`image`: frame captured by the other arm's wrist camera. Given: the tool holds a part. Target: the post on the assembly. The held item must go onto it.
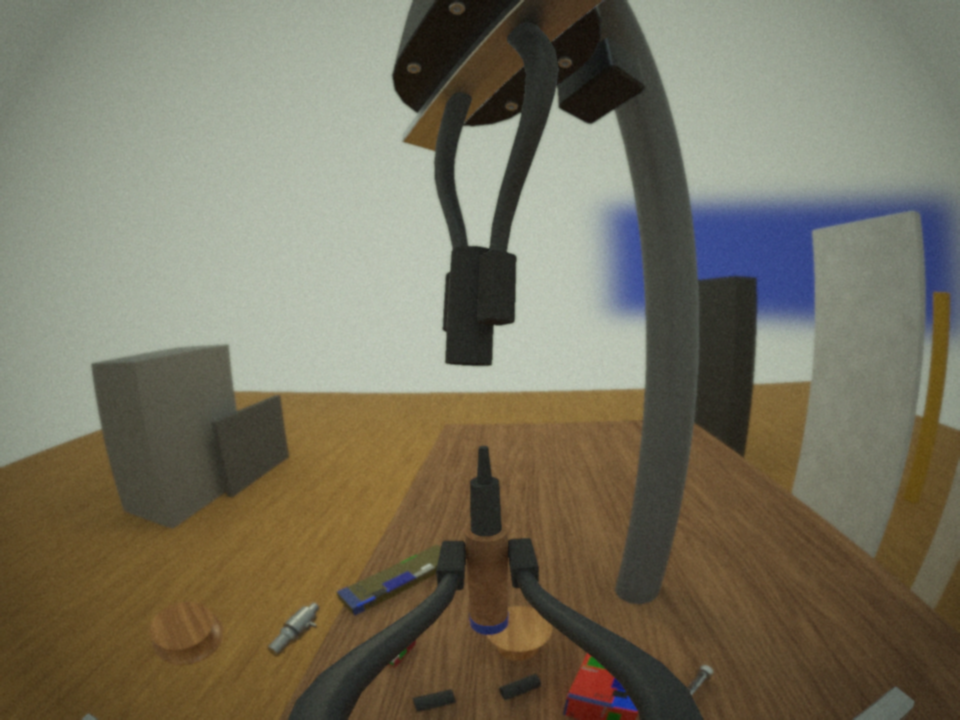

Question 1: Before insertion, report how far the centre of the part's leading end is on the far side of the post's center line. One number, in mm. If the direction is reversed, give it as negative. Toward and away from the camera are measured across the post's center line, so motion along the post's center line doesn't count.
-1.6
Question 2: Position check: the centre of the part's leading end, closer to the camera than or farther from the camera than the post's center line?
closer
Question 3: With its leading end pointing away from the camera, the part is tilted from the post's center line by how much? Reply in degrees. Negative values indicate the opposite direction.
-10
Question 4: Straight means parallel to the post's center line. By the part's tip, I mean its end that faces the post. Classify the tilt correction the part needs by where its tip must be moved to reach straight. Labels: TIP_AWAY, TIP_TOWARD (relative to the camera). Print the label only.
TIP_AWAY
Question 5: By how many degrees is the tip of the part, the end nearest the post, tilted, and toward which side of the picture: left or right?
4° to the left
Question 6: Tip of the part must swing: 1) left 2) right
2
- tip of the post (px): (483, 447)
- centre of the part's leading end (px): (468, 364)
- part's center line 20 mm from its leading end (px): (471, 292)
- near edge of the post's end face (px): (483, 448)
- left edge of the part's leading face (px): (444, 363)
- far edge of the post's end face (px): (483, 445)
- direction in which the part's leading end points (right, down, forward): [-0.04, 1.00, -0.07]
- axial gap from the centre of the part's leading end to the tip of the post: 24.0 mm
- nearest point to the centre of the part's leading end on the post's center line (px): (480, 363)
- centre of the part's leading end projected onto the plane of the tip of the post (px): (471, 449)
